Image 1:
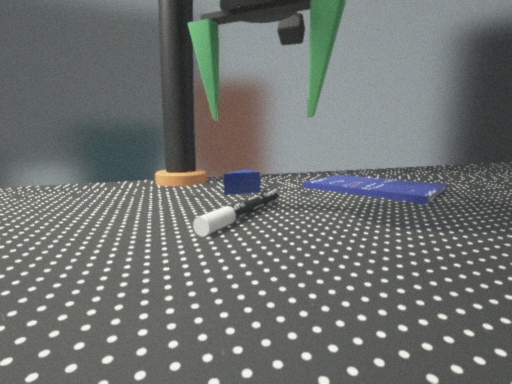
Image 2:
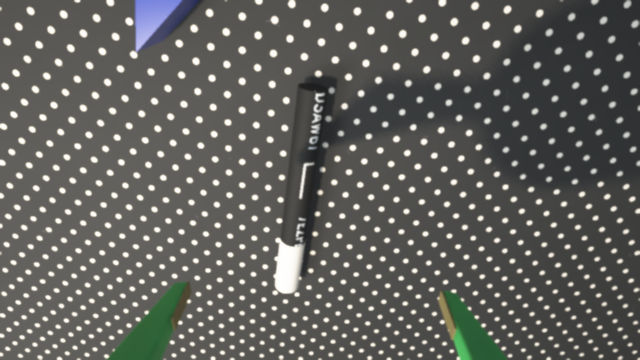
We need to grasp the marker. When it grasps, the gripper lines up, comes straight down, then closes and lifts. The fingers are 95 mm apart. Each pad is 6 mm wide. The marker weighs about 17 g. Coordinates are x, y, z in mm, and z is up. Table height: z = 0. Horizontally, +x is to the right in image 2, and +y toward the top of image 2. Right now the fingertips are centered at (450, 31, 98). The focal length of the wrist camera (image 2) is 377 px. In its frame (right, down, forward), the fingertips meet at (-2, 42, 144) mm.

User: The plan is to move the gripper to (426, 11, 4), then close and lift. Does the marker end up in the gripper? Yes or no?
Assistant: Yes

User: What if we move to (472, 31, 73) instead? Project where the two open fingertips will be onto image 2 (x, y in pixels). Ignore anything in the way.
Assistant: (258, 246) and (475, 254)

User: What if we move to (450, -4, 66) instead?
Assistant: (222, 292) and (412, 299)

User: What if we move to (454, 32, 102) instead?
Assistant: (198, 293) and (454, 302)

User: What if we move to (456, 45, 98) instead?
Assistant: (202, 259) and (463, 268)

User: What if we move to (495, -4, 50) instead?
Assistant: (314, 271) and (490, 277)

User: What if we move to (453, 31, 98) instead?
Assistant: (199, 286) and (448, 295)
